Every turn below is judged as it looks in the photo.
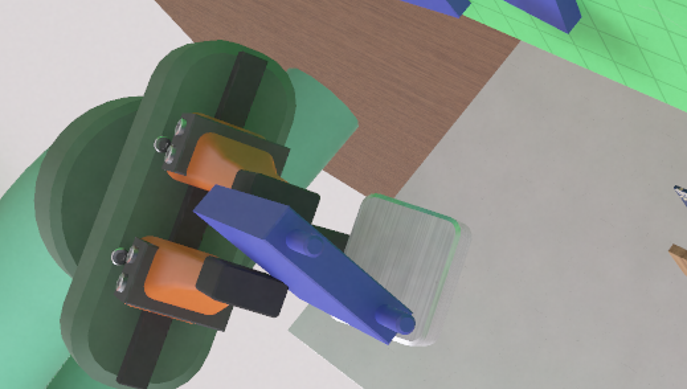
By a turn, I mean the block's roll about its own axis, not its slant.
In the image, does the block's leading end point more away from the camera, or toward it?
Toward

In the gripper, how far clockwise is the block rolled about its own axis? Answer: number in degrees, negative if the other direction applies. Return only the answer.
+21
